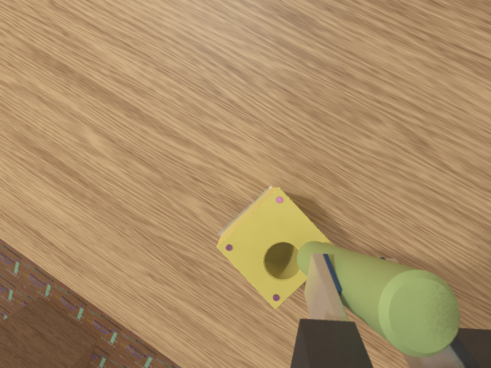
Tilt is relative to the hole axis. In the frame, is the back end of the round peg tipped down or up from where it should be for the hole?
up

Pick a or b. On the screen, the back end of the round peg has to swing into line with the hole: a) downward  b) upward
a

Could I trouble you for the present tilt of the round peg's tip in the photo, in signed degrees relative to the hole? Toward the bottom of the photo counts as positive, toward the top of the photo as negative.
+6°

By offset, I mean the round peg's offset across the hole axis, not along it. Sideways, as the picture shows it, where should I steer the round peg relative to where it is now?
Further left

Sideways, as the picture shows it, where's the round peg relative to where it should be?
Too far right

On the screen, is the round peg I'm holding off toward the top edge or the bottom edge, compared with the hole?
top

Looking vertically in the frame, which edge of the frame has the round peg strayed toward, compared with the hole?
The top edge
